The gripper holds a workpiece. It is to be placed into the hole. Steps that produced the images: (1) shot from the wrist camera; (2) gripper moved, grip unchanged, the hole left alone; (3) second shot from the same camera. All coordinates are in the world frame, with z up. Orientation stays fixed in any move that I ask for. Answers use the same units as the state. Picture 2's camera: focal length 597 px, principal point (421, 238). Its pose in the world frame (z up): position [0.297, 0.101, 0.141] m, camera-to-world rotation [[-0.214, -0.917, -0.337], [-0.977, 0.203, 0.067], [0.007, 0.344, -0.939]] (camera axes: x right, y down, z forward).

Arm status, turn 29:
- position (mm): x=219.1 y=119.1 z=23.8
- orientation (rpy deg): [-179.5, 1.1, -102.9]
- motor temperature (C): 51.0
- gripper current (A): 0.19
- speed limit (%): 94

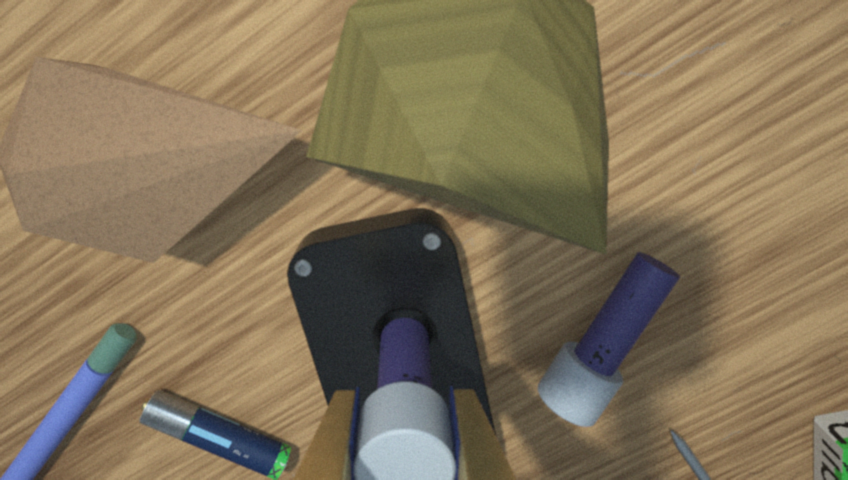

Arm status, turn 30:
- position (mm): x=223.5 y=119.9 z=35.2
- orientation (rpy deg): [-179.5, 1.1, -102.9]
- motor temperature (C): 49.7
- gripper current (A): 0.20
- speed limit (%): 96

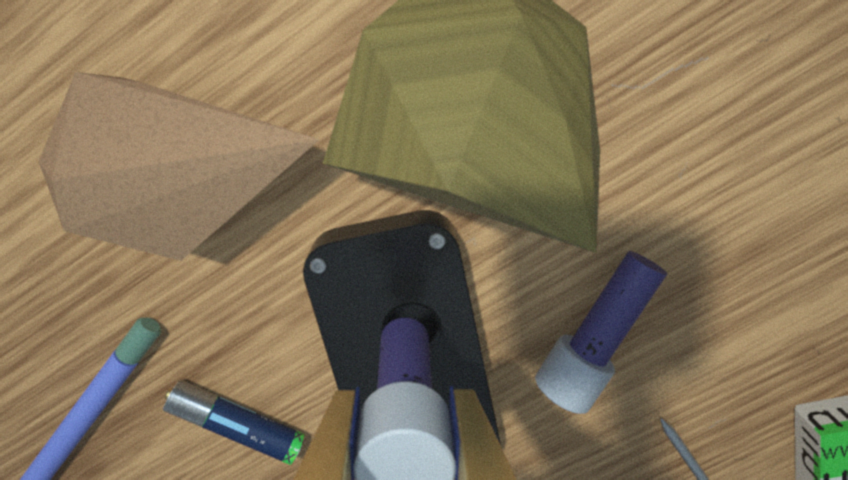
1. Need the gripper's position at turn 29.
x=219.1 y=119.1 z=23.8
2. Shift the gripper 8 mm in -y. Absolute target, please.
x=223.5 y=111.9 z=35.2
